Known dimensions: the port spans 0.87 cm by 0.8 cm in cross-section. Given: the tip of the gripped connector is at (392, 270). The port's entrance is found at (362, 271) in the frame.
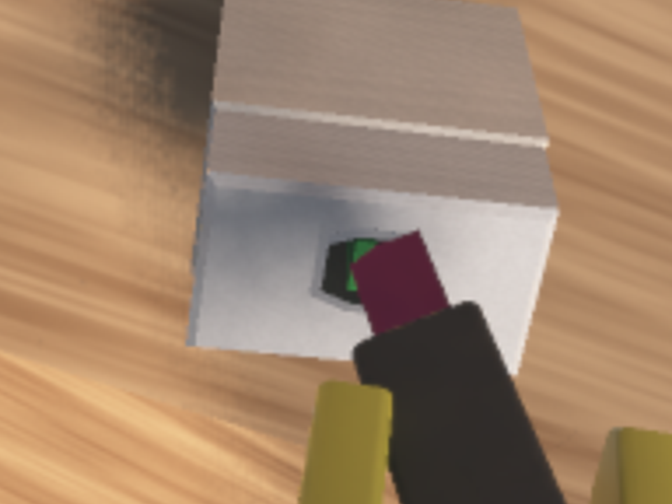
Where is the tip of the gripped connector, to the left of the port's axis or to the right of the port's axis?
right
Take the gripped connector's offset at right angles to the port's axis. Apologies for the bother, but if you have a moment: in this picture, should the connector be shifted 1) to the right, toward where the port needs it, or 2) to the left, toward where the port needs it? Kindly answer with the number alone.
2
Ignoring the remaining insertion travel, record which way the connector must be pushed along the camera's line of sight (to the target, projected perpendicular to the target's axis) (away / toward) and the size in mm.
Away, 10.7 mm
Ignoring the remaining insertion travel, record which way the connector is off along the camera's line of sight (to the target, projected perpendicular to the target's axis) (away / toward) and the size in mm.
Toward, 10.7 mm
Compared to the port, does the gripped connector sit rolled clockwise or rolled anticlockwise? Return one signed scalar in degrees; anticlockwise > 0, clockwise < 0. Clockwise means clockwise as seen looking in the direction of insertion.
+25
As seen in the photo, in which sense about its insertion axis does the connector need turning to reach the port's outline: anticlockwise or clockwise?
clockwise
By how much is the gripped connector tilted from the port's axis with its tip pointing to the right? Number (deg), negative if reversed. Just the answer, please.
-12
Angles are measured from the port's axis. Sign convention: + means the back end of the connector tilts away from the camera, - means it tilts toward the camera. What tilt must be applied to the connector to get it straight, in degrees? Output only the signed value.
-5
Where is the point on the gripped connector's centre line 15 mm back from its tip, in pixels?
(434, 382)
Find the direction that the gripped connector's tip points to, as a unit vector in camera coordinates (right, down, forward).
[-0.29, -0.53, 0.80]
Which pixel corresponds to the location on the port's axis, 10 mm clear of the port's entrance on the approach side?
(364, 331)
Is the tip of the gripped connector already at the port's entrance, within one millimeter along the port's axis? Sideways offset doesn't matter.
no
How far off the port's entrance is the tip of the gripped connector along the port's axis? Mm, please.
14.4 mm
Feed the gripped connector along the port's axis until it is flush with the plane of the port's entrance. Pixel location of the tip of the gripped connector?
(386, 185)
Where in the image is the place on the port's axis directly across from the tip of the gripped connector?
(365, 360)
